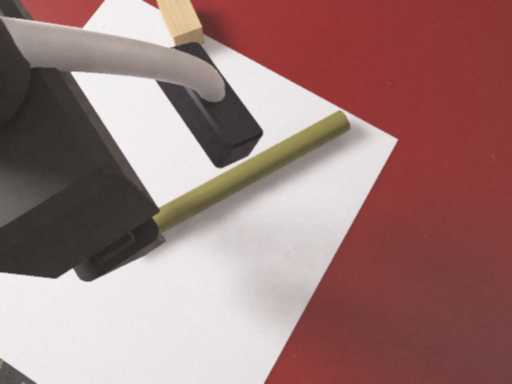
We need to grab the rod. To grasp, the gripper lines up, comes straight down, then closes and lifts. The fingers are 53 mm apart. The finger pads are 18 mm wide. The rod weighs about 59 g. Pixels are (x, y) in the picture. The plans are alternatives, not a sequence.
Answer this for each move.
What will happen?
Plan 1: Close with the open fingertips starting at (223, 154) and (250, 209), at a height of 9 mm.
It's held firmly, and lifts cleanly.
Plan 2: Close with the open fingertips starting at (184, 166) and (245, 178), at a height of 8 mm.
A finger hits the rod on the way in.
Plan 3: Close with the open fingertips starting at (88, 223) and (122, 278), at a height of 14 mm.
The fingers miss it, and close on air.
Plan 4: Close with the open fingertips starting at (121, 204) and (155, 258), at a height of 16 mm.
It slips out of the fingers as they lift.
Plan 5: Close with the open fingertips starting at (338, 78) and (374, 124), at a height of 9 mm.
The fingers miss it, and close on air.
